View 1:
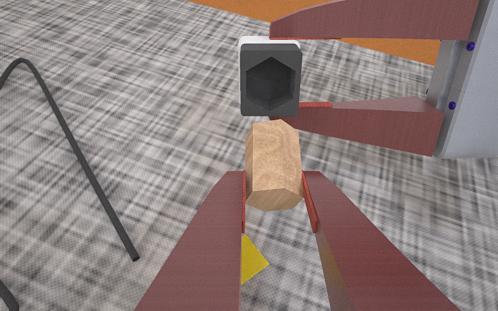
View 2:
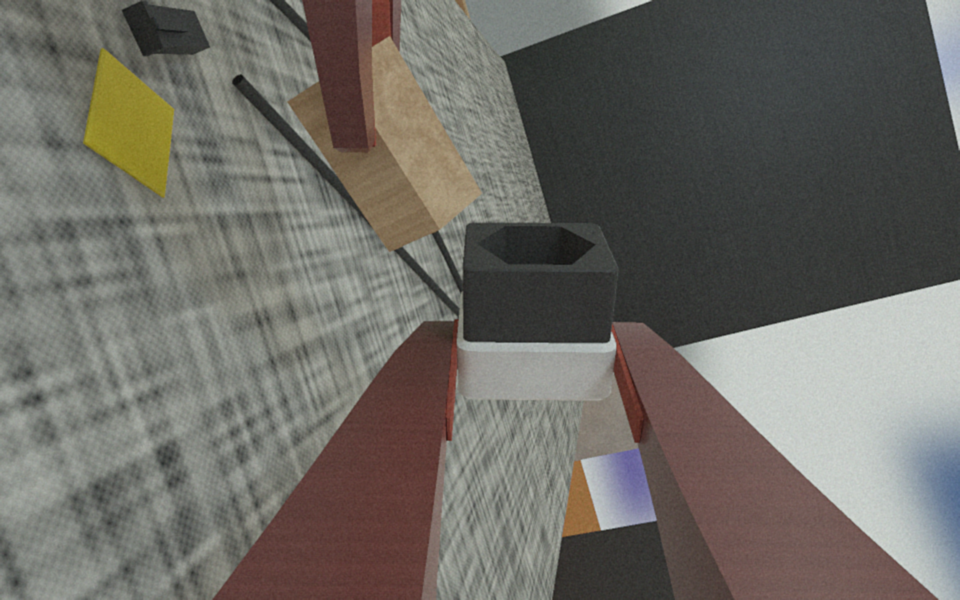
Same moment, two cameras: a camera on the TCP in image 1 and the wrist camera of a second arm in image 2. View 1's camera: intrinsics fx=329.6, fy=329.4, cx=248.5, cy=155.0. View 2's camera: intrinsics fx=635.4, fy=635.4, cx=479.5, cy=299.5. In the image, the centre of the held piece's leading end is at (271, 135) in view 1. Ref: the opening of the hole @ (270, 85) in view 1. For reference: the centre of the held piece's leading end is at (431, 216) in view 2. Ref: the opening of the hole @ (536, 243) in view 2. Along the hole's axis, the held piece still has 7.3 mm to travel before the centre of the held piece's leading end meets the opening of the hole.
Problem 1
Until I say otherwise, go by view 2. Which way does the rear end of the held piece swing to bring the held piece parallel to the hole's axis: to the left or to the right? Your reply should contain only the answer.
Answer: Right

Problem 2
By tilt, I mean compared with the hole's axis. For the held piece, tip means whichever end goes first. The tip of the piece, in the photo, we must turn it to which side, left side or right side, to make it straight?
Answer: left
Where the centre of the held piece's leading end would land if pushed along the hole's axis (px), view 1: (270, 129)

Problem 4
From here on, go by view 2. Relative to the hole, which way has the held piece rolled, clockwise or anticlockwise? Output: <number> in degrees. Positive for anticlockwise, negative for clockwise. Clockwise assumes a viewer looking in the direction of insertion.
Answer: -16
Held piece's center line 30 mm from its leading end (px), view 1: (273, 184)
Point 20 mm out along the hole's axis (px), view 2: (540, 164)
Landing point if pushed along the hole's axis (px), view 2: (432, 244)
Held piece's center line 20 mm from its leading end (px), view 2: (385, 144)
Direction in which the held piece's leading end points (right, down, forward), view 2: [0.50, 0.78, 0.38]
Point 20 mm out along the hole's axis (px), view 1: (272, 97)

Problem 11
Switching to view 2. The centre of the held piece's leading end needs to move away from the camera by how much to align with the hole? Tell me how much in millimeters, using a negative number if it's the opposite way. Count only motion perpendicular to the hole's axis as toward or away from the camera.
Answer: 1.0

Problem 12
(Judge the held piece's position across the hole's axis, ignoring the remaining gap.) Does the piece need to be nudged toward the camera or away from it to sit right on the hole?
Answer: Away from it
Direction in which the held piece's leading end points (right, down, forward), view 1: [0.01, -0.85, 0.52]

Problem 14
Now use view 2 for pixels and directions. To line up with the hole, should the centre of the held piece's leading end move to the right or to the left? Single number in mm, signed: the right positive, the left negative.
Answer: 25.8

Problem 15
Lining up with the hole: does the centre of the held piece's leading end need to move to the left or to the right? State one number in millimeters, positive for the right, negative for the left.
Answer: 25.8

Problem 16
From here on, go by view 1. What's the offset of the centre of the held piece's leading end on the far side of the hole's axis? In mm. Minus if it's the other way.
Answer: 25.5
